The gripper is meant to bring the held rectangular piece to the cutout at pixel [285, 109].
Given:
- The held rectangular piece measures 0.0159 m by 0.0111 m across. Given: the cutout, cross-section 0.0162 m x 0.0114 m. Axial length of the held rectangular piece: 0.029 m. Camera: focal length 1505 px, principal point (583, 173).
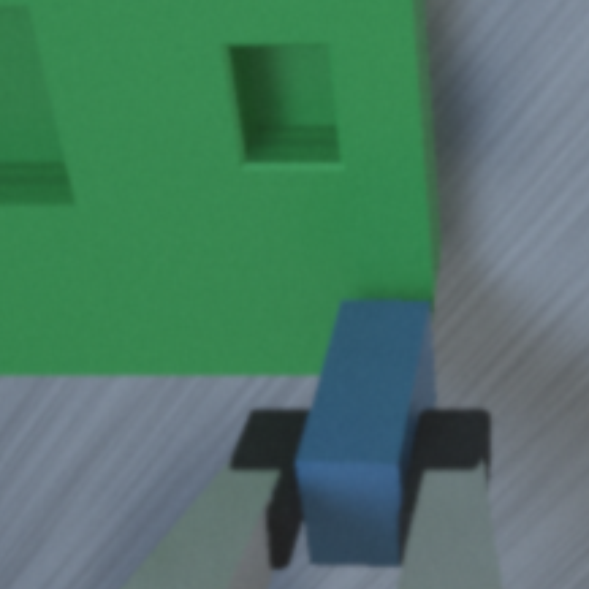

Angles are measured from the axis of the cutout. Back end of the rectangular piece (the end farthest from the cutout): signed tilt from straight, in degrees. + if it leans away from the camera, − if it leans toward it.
-2°
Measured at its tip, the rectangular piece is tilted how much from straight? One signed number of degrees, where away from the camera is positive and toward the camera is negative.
+2°
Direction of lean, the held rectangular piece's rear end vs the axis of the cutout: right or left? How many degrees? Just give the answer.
3 deg left
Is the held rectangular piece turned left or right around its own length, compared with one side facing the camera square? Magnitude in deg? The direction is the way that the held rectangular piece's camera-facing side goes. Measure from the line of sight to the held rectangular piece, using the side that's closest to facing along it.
14 deg left
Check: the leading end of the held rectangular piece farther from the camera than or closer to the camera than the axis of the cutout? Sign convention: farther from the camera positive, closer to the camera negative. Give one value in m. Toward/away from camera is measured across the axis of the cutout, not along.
0.0300
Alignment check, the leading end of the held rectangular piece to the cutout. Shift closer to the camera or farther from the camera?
Closer
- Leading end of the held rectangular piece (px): (390, 350)
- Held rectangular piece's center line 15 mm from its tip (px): (372, 430)
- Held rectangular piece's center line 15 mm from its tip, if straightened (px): (376, 434)
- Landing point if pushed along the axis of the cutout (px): (393, 329)
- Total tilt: 3 deg
